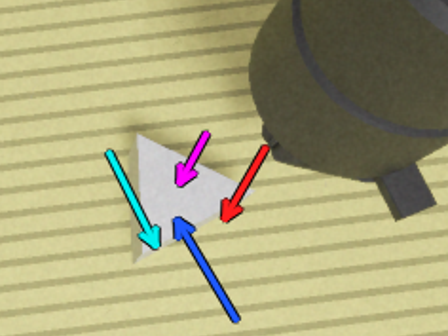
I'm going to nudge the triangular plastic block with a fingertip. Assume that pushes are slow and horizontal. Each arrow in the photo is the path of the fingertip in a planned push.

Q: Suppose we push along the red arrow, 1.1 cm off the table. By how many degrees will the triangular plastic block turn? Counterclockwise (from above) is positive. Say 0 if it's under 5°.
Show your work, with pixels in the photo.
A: The push goes from (265, 148) to (225, 218).
In the photo, it goes mostly down.
The center of mass is at (171, 201). Projected to the push's height, it's at (168, 204).
The push's line passes right of the center of mass.
Pushing down, right of the center of mass, turns it clockwise.
Answer: -28
